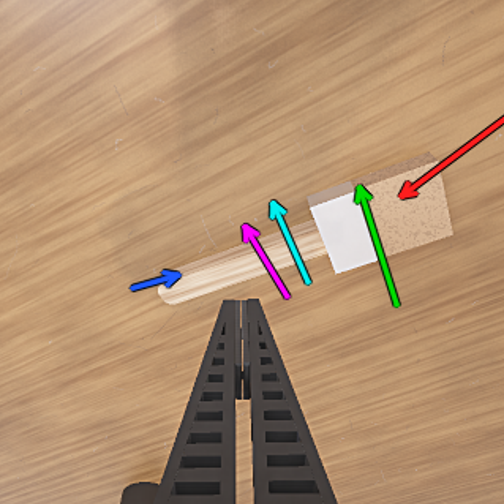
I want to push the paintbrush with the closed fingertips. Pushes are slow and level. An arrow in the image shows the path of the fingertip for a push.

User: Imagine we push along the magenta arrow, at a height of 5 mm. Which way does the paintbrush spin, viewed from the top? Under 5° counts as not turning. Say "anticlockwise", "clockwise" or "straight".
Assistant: clockwise
